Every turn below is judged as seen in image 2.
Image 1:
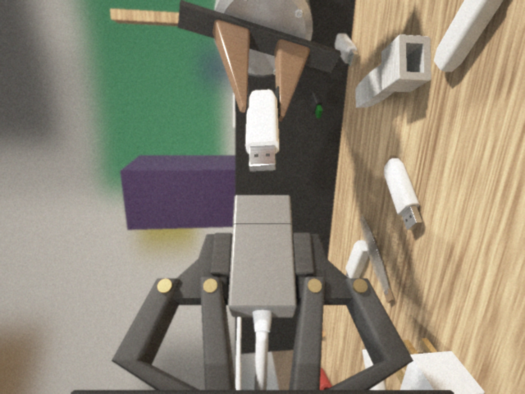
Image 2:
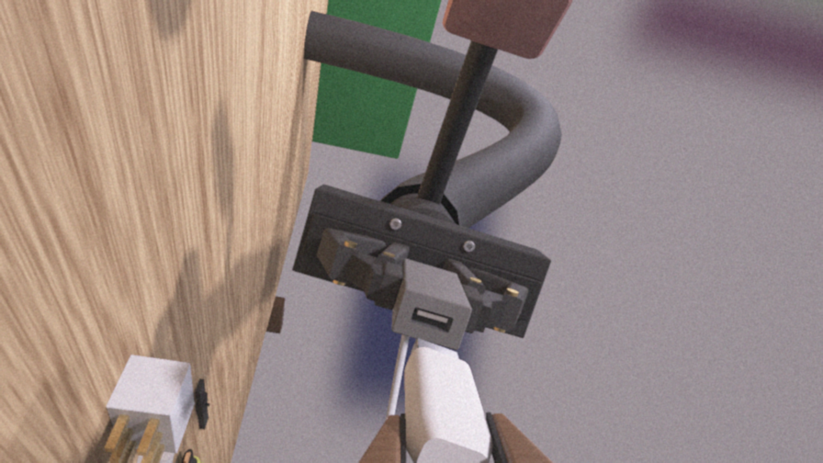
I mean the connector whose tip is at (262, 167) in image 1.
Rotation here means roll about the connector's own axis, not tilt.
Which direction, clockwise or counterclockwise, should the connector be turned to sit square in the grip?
Counterclockwise
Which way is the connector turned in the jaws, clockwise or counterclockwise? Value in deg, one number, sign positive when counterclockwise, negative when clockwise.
-22
